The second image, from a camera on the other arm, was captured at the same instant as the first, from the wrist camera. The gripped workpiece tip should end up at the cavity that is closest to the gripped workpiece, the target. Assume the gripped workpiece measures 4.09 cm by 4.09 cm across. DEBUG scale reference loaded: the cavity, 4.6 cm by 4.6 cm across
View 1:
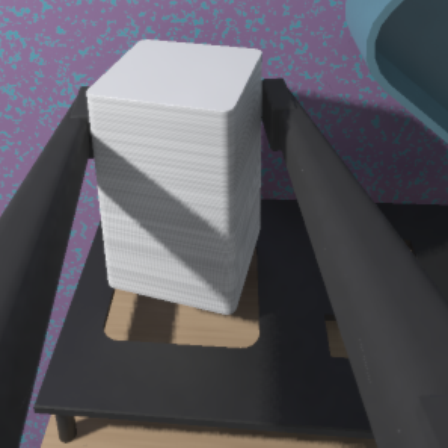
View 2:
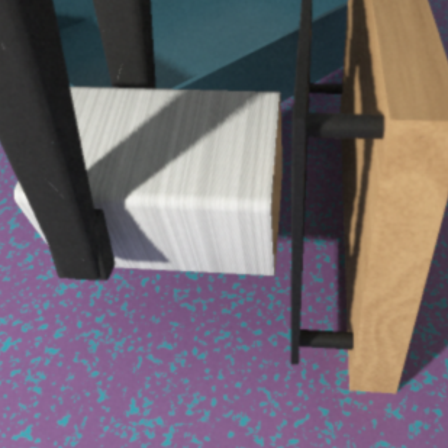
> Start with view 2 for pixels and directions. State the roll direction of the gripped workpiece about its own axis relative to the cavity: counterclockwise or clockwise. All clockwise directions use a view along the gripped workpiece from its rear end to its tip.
Clockwise
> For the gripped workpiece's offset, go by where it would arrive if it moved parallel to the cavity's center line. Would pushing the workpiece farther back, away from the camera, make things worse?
Yes
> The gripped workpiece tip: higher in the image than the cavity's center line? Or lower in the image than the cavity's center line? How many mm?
Lower, 5 mm
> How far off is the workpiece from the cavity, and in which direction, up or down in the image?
5 mm down
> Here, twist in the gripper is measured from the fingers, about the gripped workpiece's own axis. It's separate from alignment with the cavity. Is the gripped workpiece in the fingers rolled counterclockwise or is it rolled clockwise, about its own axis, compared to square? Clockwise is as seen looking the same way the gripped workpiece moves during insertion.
Clockwise
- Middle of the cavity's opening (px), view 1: (186, 282)
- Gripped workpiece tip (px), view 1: (188, 253)
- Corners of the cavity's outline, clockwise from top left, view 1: (129, 230), (256, 236), (259, 348), (99, 339)
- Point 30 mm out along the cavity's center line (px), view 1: (182, 205)
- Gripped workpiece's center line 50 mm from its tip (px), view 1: (182, 120)
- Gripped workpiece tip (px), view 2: (277, 185)
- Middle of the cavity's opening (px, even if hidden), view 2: (296, 170)
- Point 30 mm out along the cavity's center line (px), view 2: (194, 166)
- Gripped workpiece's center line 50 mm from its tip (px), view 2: (113, 179)
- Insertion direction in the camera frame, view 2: [1.00, 0.03, -0.08]
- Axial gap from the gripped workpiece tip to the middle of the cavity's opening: 6 mm
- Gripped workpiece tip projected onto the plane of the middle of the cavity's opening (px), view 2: (296, 186)
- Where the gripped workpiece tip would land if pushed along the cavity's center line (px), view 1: (188, 267)
